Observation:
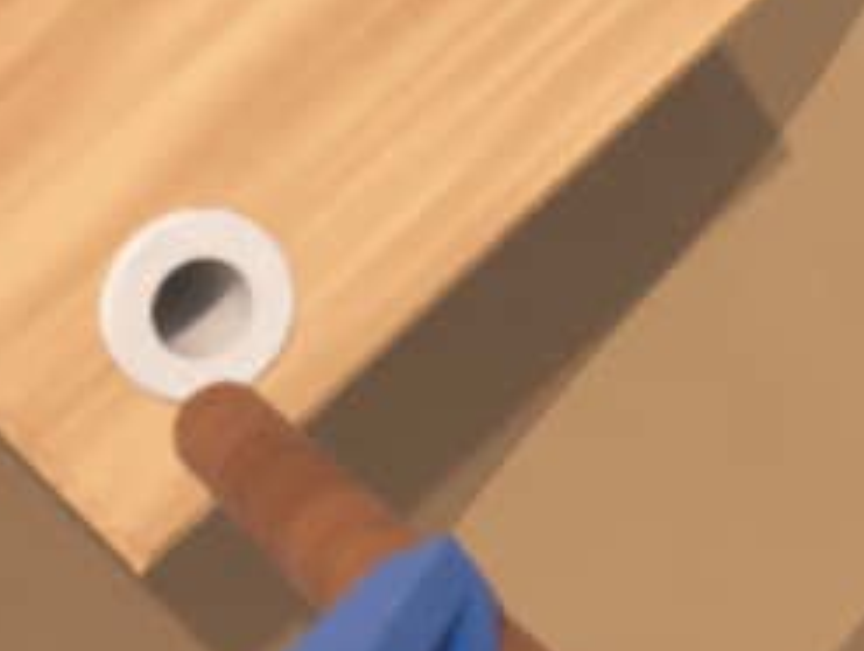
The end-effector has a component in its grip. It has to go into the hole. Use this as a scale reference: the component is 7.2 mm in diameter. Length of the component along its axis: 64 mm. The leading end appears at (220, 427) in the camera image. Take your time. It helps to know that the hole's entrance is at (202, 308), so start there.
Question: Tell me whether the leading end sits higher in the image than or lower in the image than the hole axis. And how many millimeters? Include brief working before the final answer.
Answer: Leading end at (220, 427), hole at (202, 308)
Gap along the axis ≈ 8.0 mm
Pushed straight in, it lands at (185, 394)
Its miss has a component of 82.5 px down in the image
Scale that way ≈ 13.11 px/mm
Offset = 82.5 / 13.11 = 6.3 mm
Answer: lower, 6.3 mm
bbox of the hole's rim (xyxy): [150, 257, 253, 359]
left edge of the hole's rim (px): (150, 315)
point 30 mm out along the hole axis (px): (354, 436)
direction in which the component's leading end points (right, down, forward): [-0.45, -0.25, 0.86]
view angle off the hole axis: 23 degrees
